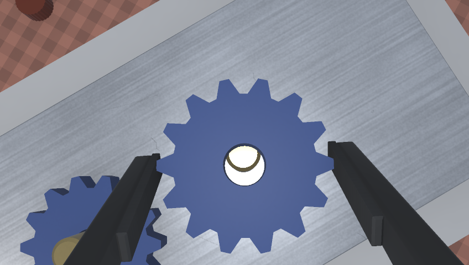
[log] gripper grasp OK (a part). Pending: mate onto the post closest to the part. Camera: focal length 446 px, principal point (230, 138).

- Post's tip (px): (243, 153)
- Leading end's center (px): (244, 165)
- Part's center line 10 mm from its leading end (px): (244, 164)
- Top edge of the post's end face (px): (243, 139)
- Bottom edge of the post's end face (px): (243, 167)
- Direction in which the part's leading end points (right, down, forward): [0.03, 0.09, 1.00]
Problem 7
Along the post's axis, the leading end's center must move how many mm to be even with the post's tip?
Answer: Can't tell exactly when looking along the axis: roughly 0 to 6 mm. A side view would settle it.
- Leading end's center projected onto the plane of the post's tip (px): (244, 165)
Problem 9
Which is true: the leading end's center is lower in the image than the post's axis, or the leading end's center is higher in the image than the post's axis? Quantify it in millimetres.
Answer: Lower, 3.6 mm
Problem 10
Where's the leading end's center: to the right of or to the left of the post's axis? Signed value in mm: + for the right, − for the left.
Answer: 0.4
